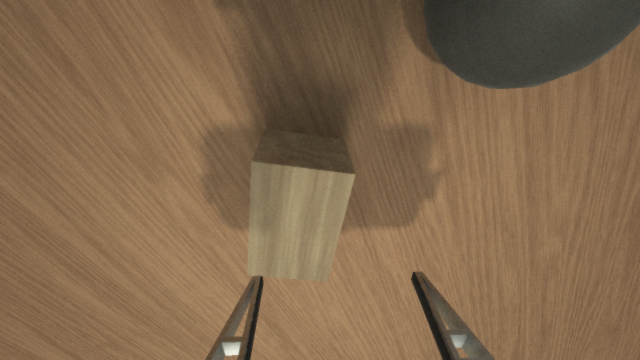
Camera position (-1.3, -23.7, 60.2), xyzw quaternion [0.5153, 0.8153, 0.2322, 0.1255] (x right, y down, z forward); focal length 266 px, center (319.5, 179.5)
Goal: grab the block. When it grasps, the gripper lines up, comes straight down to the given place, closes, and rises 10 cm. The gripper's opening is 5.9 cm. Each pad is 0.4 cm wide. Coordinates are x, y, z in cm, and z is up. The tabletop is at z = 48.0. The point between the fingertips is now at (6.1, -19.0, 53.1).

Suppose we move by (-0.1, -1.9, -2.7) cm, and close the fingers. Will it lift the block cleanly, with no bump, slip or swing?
Yes

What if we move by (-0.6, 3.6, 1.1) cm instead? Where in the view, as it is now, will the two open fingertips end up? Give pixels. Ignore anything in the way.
(355, 318) and (507, 314)

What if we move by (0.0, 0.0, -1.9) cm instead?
(269, 245) and (398, 242)
